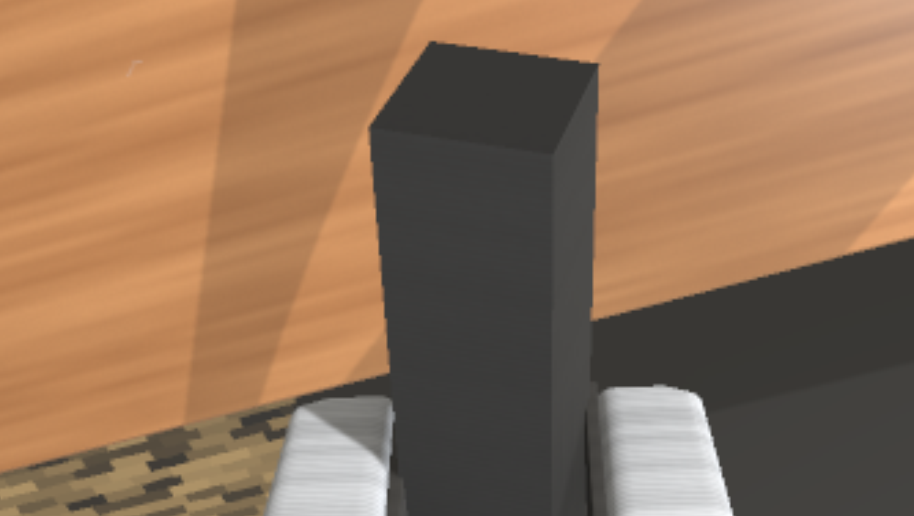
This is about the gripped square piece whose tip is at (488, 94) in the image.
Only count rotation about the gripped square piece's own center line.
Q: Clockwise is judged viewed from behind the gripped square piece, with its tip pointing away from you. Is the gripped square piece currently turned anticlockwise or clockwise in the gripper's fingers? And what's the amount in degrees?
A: 17° anticlockwise
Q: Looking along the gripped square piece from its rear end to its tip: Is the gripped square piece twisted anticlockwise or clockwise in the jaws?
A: anticlockwise
